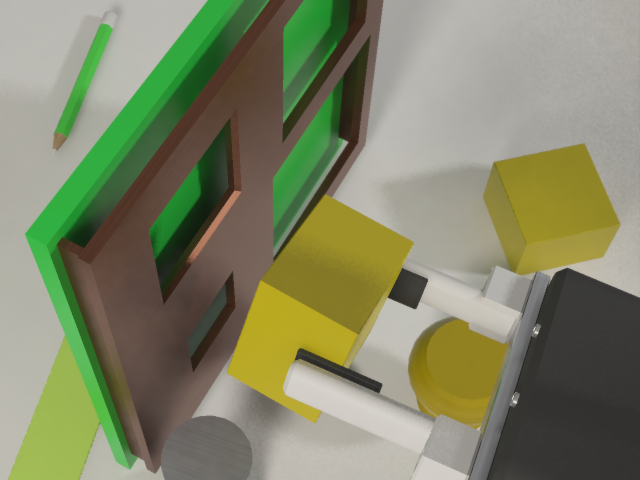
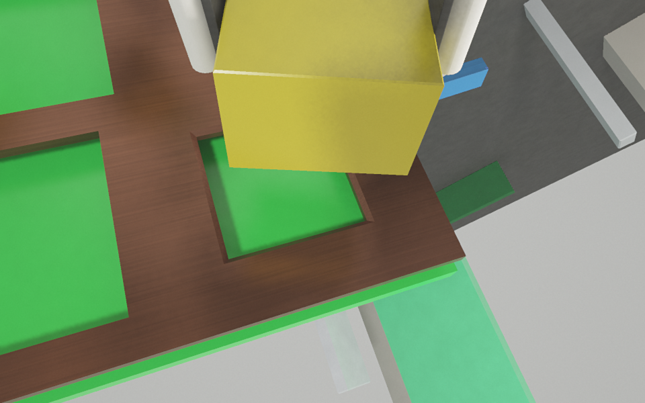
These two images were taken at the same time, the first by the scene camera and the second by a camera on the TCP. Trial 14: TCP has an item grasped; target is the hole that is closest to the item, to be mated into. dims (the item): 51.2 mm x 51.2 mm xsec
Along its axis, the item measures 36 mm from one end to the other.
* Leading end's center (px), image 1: (275, 283)
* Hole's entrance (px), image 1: (199, 209)
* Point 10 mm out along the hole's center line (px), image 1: (222, 221)
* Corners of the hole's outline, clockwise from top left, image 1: (234, 114), (238, 192), (166, 298), (152, 228)
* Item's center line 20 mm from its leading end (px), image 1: (324, 310)
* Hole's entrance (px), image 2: (279, 175)
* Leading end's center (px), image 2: (320, 105)
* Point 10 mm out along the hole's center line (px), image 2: (280, 162)
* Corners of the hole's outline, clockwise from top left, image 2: (195, 134), (322, 107), (367, 218), (228, 257)
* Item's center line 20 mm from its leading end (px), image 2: (324, 56)
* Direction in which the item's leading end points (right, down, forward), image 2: [-0.07, 0.51, 0.85]
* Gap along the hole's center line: 39.1 mm
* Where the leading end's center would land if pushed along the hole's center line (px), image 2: (309, 167)
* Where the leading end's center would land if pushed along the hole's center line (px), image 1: (181, 235)

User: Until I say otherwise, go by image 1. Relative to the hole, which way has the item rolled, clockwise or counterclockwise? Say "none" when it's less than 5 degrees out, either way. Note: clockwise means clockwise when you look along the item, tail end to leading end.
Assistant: Clockwise

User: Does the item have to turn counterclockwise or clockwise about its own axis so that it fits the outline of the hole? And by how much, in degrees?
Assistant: 20 degrees counterclockwise

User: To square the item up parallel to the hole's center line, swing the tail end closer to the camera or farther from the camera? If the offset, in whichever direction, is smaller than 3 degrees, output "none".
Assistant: Closer

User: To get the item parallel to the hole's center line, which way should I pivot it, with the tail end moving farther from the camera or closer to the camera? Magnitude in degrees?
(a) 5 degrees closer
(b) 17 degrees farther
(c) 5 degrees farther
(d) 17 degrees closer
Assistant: a

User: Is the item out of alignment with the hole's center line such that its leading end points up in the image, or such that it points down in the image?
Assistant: Up

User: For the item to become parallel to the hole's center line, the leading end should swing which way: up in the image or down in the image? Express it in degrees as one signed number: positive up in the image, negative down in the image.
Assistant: -2

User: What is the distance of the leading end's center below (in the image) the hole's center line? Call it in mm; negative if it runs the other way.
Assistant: 11.4

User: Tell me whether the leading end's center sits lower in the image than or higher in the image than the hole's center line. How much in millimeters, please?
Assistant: 11.4 mm lower

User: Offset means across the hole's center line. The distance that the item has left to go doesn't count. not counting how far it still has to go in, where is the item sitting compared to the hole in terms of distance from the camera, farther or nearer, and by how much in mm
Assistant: nearer, 4.9 mm

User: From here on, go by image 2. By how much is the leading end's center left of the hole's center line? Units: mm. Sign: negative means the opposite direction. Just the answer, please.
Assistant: -11.4

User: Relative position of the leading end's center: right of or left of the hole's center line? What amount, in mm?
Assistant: 11.4 mm right

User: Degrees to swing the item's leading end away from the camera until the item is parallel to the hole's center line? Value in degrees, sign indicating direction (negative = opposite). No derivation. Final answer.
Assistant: 5

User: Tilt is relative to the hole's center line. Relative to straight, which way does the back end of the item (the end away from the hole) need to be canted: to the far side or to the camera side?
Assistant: Camera side
